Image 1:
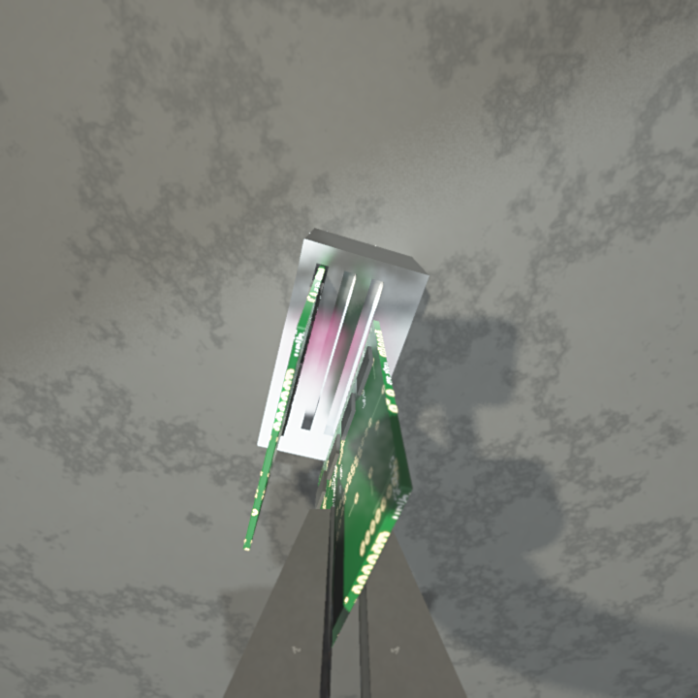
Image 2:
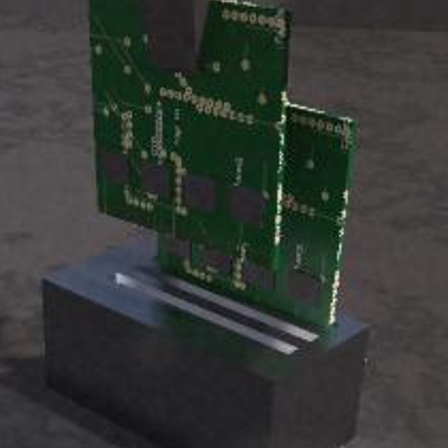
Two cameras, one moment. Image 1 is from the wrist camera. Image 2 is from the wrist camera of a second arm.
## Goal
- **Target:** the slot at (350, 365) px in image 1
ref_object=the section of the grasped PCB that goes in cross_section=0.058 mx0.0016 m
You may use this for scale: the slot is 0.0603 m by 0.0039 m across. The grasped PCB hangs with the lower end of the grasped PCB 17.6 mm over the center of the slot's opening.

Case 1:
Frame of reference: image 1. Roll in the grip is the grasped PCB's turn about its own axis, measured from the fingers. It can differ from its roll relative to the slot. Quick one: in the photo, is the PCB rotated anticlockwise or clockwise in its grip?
It's rotated clockwise in its grip.
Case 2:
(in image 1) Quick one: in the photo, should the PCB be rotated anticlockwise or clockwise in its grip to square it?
It should be rotated anticlockwise in its grip.
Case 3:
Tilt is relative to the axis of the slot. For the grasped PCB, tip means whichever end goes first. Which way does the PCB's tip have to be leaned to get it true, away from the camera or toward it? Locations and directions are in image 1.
Away
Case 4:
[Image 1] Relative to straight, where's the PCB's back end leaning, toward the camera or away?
It's leaning away from the camera.
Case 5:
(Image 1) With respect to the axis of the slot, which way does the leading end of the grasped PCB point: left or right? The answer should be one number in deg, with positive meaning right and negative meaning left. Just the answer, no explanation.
0
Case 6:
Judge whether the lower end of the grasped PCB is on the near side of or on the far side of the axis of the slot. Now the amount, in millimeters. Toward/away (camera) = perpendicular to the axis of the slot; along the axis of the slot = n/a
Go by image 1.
5.3 mm to the far side
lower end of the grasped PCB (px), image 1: (345, 407)
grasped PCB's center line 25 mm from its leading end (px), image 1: (344, 468)
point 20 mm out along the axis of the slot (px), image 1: (350, 396)
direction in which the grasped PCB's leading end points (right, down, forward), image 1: [0.00, -0.44, 0.90]
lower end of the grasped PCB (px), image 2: (182, 239)
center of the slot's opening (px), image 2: (196, 310)
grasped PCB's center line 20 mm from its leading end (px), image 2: (182, 159)
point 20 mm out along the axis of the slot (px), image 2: (199, 236)
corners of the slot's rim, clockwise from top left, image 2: (106, 276), (116, 272), (298, 348), (288, 353)
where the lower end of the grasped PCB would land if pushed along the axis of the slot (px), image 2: (180, 303)
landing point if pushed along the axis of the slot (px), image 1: (346, 379)
